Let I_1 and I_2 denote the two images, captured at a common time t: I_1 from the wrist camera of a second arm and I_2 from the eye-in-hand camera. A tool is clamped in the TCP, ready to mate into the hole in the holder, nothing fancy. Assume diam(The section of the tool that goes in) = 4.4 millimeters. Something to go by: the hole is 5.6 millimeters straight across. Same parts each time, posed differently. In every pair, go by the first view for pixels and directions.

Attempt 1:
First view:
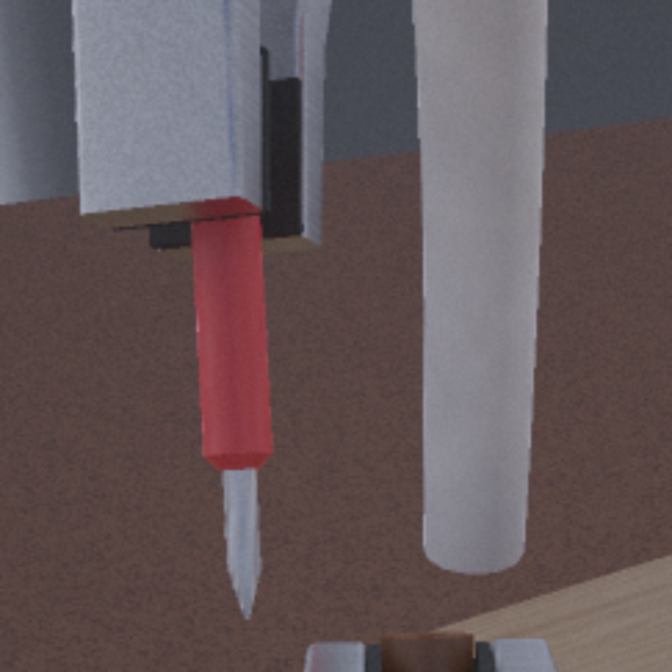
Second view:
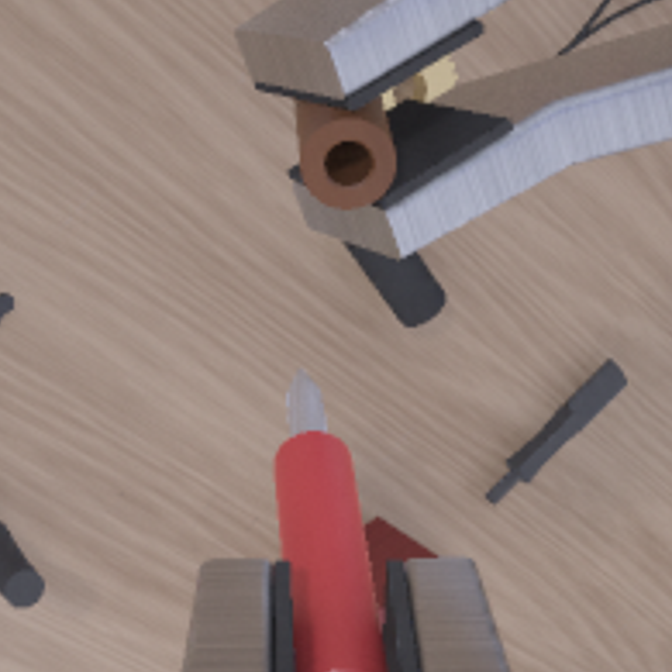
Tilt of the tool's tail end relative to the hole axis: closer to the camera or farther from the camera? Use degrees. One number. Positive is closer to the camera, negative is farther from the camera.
1
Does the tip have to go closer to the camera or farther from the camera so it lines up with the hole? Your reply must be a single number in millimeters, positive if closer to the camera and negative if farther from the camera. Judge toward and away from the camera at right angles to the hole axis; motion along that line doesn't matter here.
14.9
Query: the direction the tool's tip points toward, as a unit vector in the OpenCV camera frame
[0.05, 1.00, 0.02]

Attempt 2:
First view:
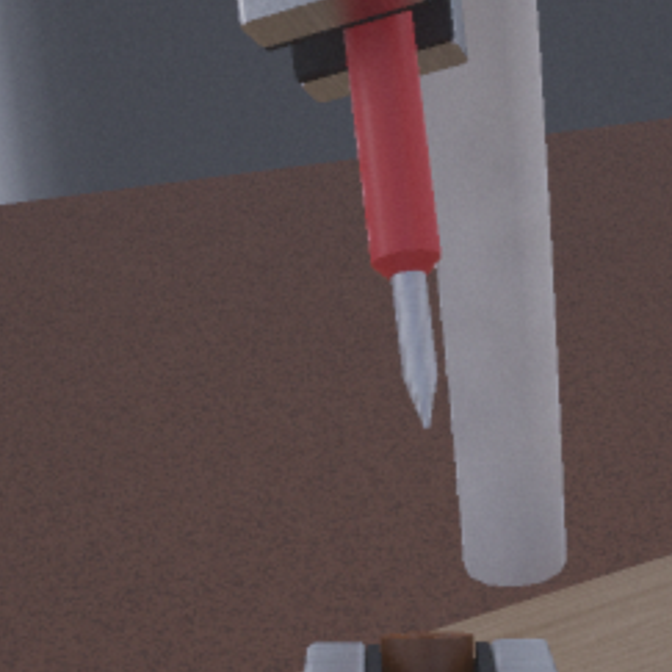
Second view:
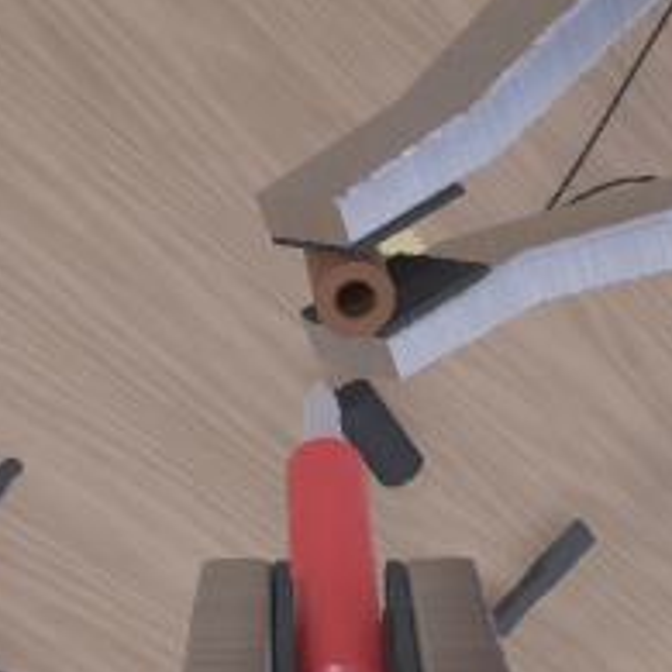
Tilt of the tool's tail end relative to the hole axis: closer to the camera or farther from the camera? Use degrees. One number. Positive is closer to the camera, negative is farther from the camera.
-4
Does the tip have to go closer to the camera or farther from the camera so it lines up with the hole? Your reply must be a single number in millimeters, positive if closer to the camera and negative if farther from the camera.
7.2
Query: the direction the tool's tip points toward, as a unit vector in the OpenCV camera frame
[0.12, 0.99, -0.07]

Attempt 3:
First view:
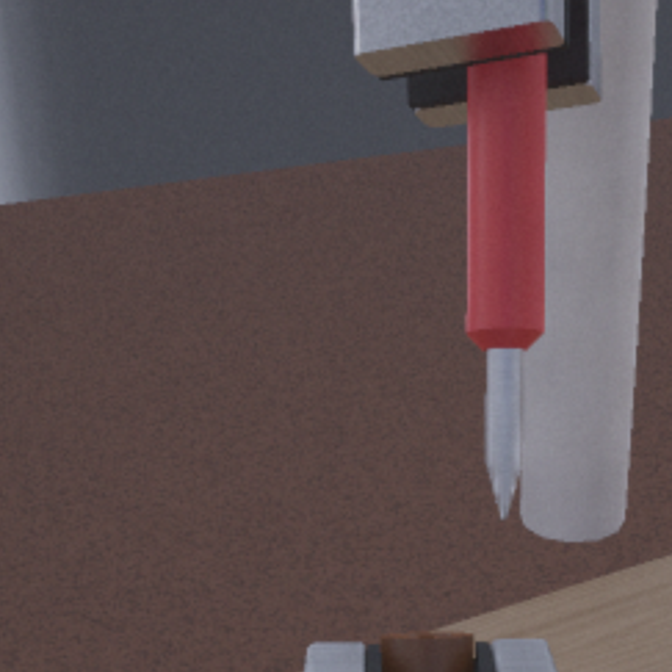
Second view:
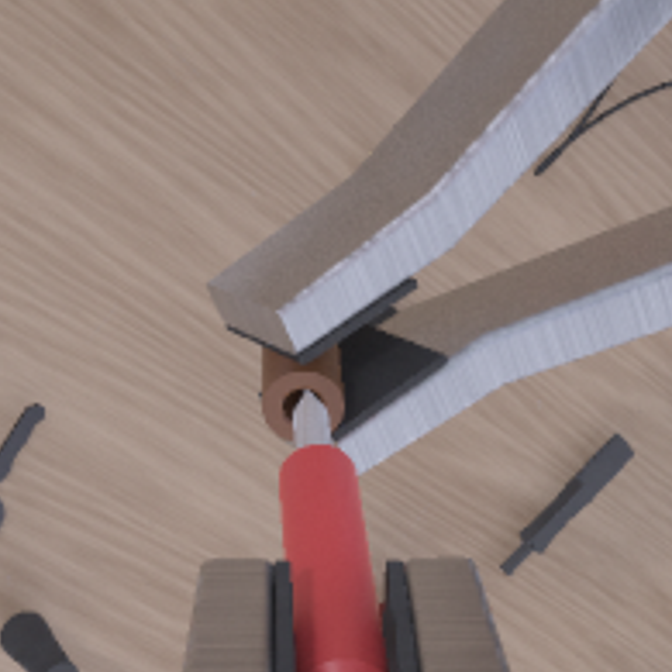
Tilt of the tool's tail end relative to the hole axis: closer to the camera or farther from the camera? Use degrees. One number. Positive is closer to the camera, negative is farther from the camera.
2
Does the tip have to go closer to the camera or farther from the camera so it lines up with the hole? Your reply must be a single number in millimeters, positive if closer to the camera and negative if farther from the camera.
-3.2
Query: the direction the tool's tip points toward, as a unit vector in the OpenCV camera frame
[0.00, 1.00, 0.04]

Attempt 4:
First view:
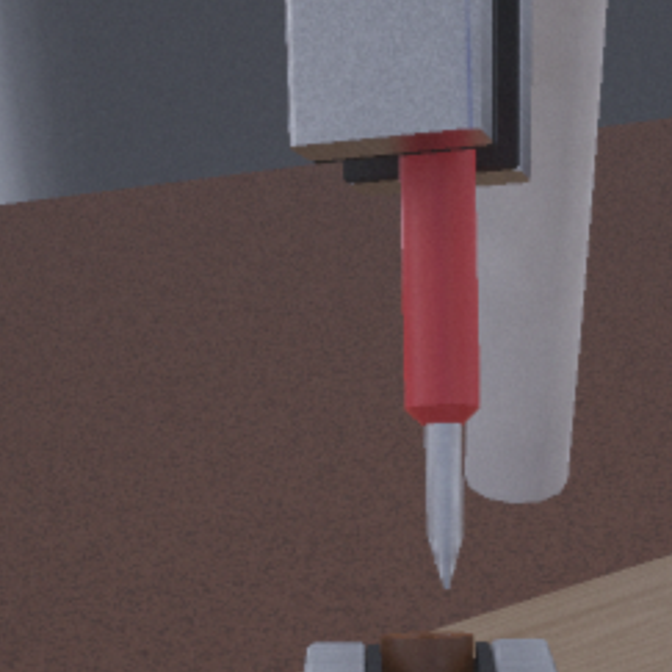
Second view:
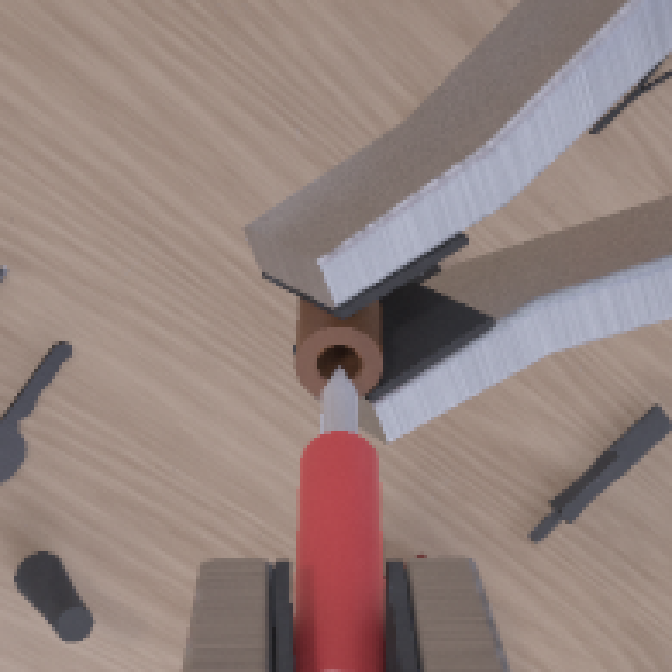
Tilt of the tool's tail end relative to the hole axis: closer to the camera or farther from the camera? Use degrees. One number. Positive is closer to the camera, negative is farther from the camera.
0
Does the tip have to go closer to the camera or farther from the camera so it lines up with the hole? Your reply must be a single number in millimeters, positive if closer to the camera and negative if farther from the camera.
-0.8
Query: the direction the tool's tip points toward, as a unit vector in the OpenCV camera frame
[0.02, 1.00, 0.00]

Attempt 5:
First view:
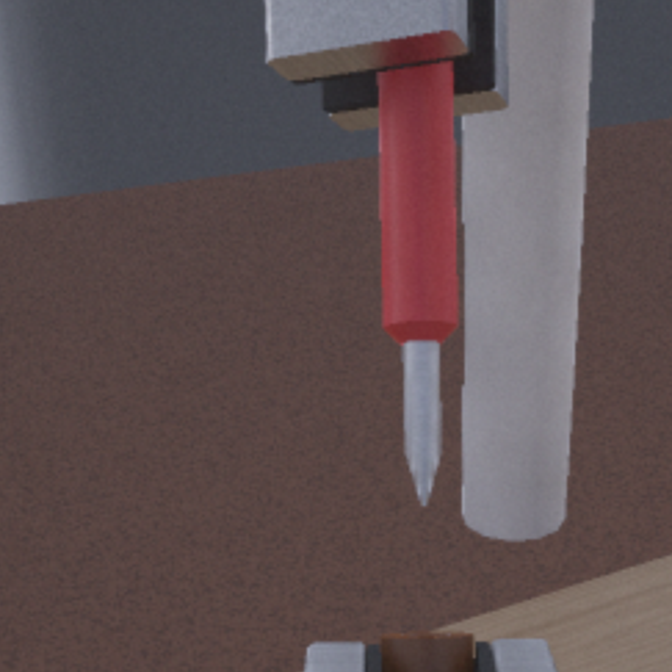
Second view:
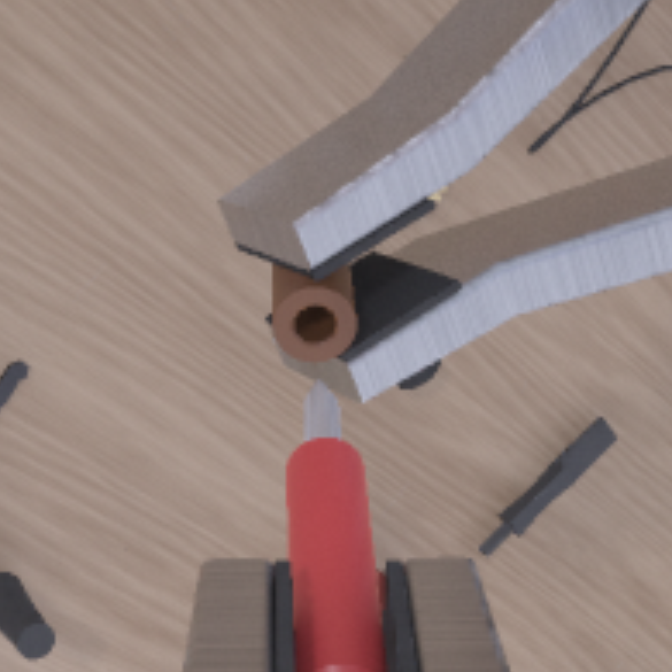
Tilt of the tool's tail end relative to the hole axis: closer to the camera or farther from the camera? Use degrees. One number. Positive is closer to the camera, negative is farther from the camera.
0
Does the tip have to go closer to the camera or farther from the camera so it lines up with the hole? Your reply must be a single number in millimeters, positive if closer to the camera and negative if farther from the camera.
0.0
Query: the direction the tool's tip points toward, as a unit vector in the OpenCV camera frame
[0.02, 1.00, 0.00]

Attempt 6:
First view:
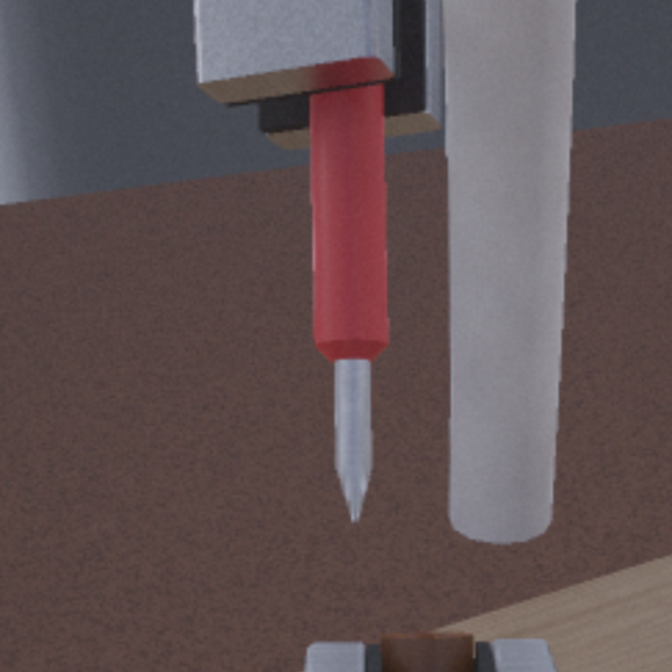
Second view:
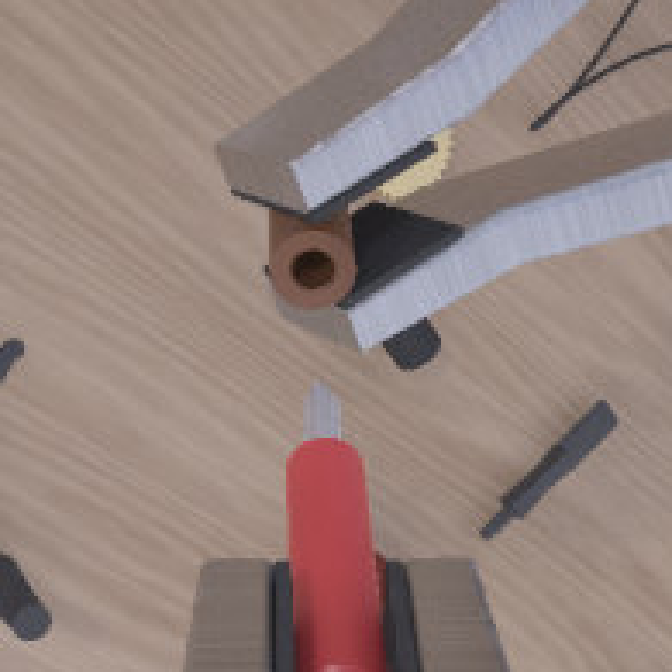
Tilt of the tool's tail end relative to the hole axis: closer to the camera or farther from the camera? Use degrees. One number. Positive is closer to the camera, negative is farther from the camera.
0
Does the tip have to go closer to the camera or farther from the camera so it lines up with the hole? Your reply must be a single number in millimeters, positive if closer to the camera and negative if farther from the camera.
2.5
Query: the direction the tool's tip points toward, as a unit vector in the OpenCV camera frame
[0.02, 1.00, 0.00]
